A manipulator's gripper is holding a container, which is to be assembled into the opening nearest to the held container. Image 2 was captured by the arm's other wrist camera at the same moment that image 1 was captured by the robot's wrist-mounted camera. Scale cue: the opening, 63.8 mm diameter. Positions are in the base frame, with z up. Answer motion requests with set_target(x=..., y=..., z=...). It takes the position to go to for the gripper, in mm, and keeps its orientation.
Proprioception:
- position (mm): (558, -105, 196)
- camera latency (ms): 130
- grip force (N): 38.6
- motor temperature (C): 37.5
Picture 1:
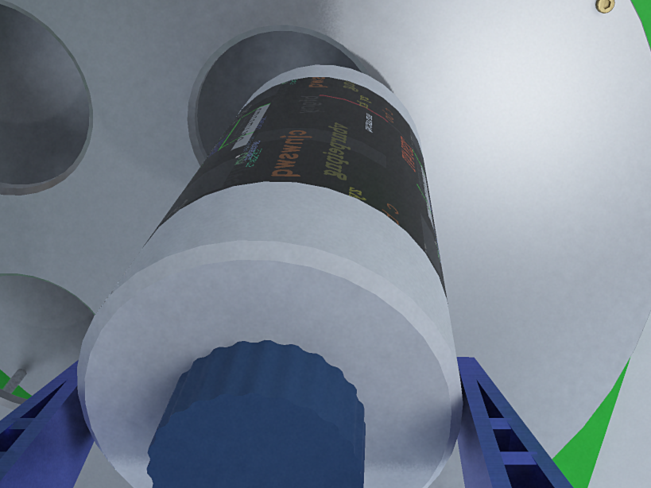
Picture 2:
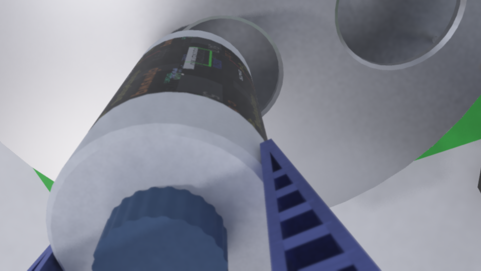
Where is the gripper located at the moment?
(558, -105, 196)
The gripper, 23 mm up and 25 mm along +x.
set_target(x=583, y=-105, z=219)
